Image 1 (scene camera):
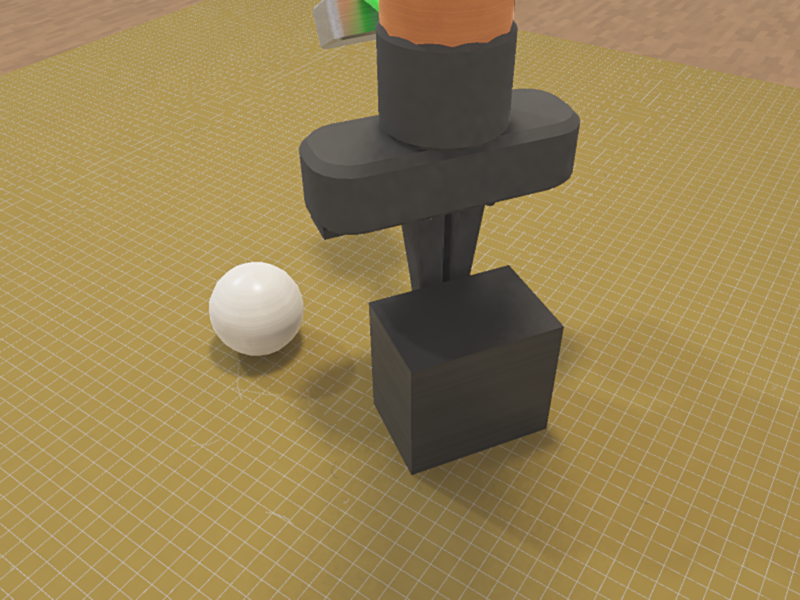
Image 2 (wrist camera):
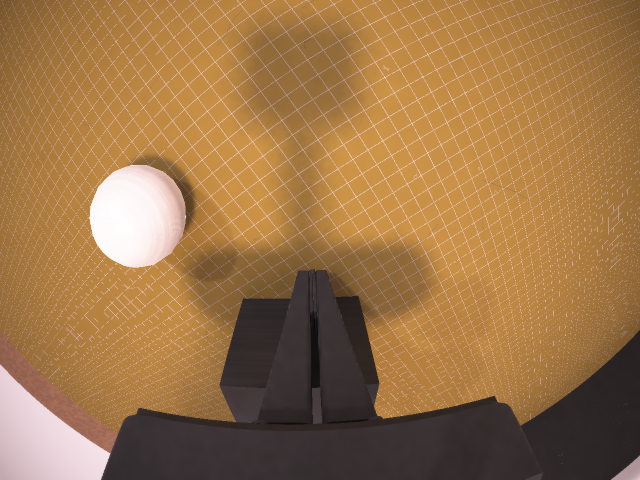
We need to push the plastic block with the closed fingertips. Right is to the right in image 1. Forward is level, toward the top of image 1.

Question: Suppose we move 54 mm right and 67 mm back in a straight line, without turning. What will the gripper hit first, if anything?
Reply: The plastic block
